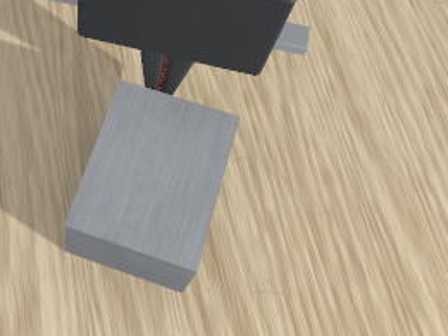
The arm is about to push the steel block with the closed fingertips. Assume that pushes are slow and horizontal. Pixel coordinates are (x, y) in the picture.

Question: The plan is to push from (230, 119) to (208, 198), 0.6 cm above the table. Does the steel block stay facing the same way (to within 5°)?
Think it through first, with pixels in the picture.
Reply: In the picture, it goes mostly down.
The center of mass is at (151, 185). Projected to the push's height, it's at (147, 196).
The push's line passes right of the center of mass.
Pushing down, right of the center of mass, turns it clockwise.
Answer: No.
